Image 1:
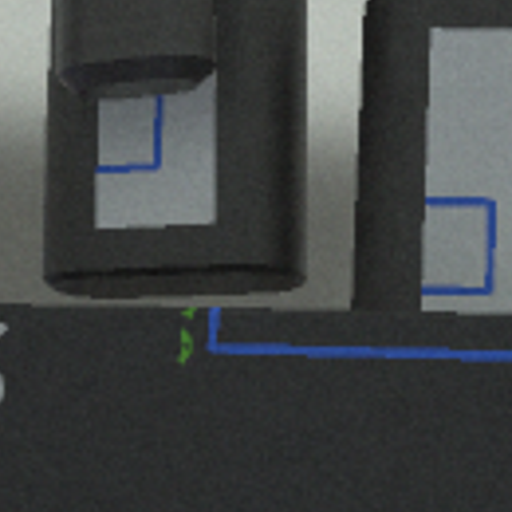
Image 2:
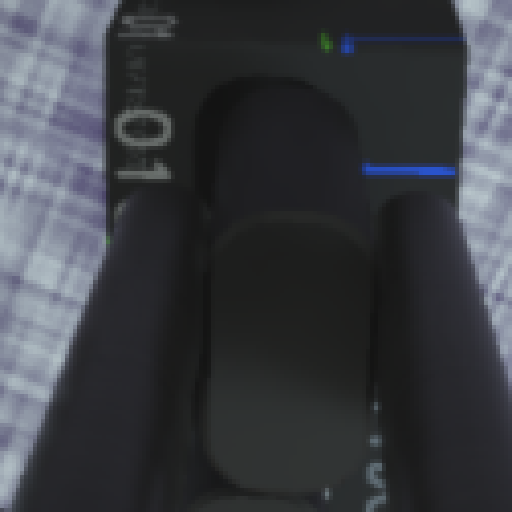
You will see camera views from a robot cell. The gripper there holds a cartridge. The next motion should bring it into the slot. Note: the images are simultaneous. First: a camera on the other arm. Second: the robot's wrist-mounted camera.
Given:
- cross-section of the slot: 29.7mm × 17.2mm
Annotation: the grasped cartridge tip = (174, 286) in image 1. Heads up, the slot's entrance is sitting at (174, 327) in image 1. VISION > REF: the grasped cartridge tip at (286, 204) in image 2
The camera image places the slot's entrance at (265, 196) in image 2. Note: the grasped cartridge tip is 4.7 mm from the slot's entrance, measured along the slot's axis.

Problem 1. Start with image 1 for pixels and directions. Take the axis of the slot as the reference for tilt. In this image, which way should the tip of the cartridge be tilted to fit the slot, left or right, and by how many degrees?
Left, 2 degrees
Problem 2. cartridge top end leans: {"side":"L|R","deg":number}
{"side":"L","deg":2}
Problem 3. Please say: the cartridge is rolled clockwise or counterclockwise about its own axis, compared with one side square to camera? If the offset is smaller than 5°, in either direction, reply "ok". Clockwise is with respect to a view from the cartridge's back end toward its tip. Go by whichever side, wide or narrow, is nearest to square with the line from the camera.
clockwise
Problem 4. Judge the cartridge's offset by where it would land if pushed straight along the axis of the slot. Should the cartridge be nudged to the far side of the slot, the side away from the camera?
No
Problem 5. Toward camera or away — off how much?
2.7 mm away from the camera.
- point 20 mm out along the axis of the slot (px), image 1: (185, 140)
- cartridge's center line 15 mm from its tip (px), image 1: (176, 149)
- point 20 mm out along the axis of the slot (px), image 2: (260, 267)
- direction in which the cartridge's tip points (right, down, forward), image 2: [0.00, -0.27, 0.96]
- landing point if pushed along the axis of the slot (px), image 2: (287, 189)
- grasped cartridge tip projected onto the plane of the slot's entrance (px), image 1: (171, 330)
